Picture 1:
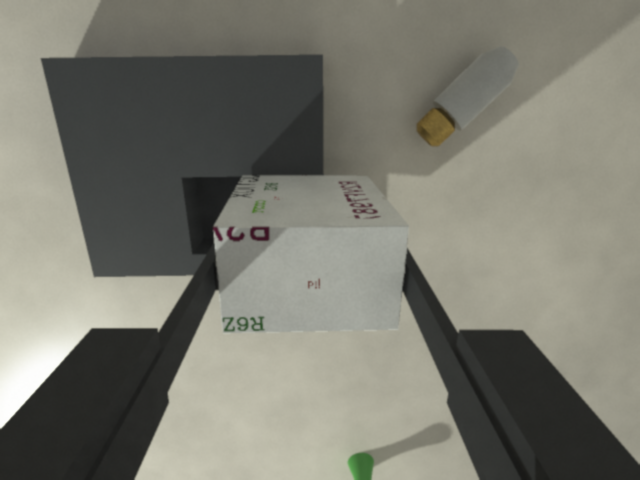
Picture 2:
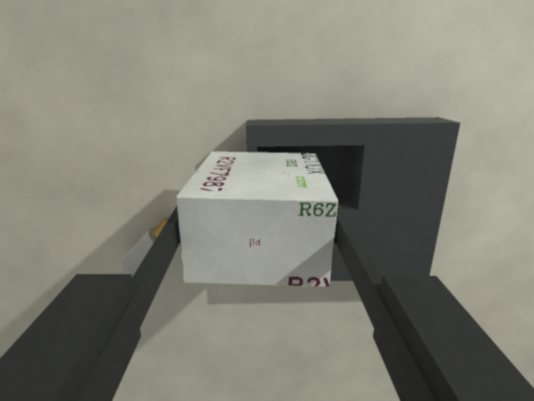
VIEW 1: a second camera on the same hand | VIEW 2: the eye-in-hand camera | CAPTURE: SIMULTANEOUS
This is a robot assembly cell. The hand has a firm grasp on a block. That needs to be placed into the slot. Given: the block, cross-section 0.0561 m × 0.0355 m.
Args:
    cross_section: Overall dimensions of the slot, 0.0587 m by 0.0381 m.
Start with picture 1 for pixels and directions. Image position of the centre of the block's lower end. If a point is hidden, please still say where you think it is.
(305, 213)
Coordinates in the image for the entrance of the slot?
(249, 216)
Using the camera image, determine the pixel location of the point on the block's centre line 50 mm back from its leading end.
(309, 255)
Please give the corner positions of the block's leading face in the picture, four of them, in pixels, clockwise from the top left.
(242, 175), (367, 175), (362, 248), (246, 248)
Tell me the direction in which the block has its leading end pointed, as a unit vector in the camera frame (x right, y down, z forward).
[-0.06, -0.36, 0.93]
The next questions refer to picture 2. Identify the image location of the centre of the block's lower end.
(263, 183)
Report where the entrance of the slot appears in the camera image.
(309, 179)
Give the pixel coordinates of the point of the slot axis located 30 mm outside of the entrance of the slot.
(318, 198)
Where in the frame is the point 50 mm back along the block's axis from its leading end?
(258, 220)
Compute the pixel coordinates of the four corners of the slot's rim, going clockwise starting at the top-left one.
(257, 146), (364, 145), (358, 209), (258, 211)
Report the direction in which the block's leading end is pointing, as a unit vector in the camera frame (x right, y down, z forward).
[0.03, -0.37, 0.93]
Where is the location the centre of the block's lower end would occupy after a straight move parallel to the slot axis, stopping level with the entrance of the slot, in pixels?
(262, 182)
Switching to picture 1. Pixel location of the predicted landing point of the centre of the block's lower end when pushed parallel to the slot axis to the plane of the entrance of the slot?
(305, 212)
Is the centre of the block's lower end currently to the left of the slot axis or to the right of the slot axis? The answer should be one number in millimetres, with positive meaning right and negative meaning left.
25
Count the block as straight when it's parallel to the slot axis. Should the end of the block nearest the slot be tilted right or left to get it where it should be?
right
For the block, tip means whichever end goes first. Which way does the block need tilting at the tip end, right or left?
Right
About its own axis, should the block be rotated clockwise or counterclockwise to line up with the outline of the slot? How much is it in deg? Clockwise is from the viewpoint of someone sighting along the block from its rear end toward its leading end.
Counterclockwise, 1°
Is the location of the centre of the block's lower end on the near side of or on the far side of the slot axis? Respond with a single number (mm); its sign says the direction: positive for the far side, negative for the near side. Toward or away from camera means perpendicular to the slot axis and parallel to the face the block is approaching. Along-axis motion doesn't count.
-9
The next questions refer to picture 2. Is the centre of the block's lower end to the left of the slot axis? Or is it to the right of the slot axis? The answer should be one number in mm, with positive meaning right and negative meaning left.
-26
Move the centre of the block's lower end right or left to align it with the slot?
Right
